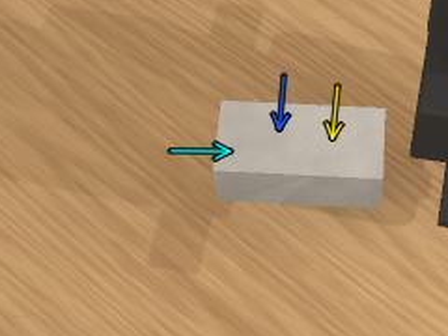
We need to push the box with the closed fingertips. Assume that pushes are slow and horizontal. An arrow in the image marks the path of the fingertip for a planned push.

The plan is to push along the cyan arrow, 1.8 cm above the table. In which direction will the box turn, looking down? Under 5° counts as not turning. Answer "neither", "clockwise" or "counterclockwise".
neither

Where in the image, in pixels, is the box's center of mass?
(300, 154)

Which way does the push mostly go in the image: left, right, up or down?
right

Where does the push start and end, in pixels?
From (170, 150) to (230, 151)
